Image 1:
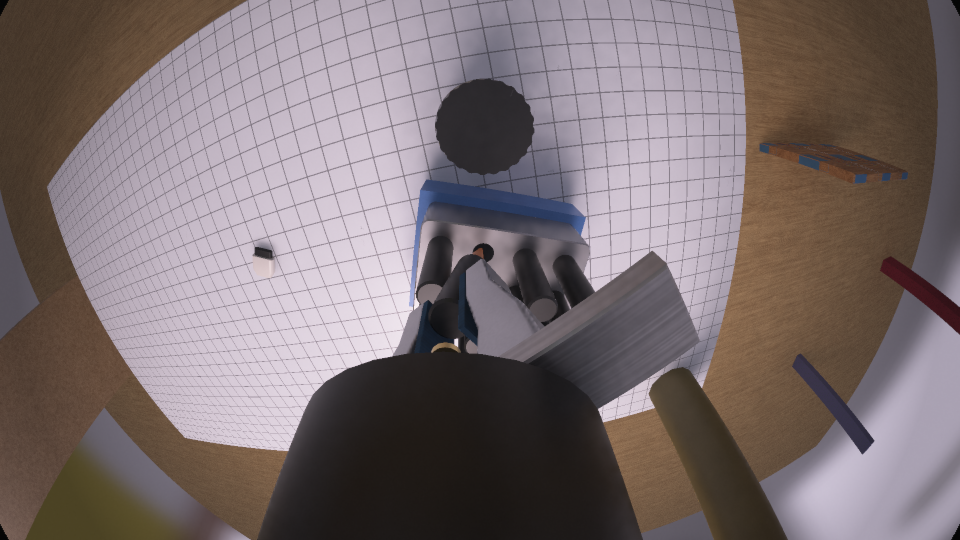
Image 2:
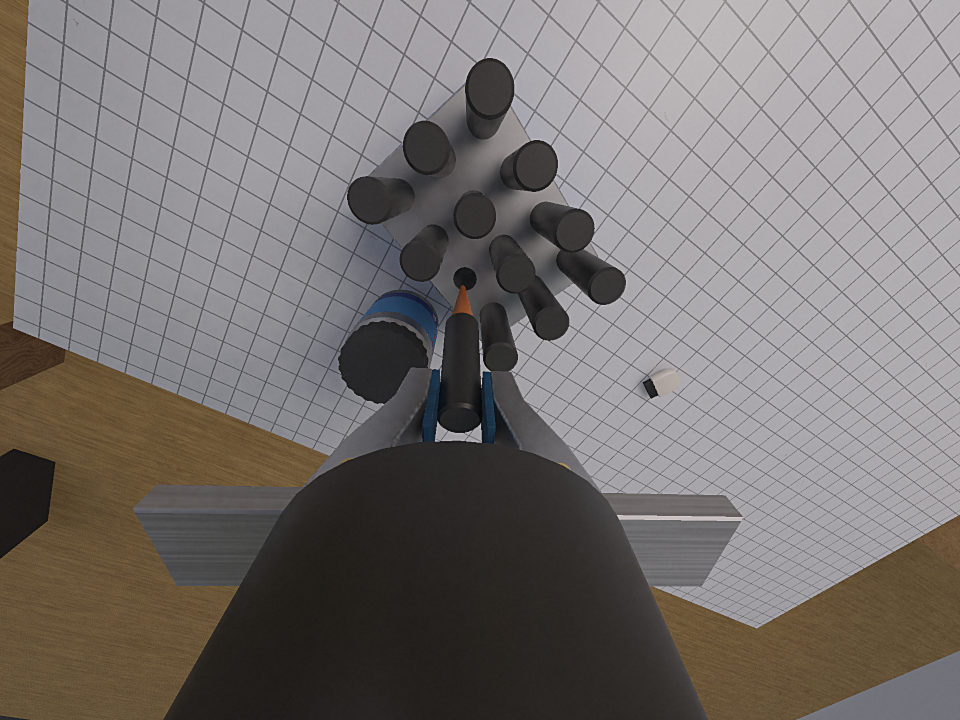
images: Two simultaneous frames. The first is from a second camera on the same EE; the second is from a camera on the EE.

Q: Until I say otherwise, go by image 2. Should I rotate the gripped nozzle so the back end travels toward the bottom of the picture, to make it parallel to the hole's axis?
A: No
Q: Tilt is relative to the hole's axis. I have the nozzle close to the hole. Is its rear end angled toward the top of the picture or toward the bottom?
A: Bottom
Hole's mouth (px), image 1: (483, 253)
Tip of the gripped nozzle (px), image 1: (480, 249)
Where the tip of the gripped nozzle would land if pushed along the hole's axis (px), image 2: (463, 285)
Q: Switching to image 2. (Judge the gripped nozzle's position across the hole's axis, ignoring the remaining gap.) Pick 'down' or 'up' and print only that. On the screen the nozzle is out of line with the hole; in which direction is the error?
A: down
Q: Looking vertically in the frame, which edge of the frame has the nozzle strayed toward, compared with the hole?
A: The bottom edge
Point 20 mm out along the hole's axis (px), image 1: (485, 269)
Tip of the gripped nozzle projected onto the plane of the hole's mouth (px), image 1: (480, 247)
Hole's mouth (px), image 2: (464, 279)
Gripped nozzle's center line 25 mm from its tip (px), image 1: (475, 262)
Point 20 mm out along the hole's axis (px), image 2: (464, 289)
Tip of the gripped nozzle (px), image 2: (462, 287)
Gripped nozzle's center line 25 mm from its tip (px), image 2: (462, 313)
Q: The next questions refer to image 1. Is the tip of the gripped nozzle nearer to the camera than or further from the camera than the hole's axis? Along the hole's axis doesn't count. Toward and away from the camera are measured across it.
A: Nearer
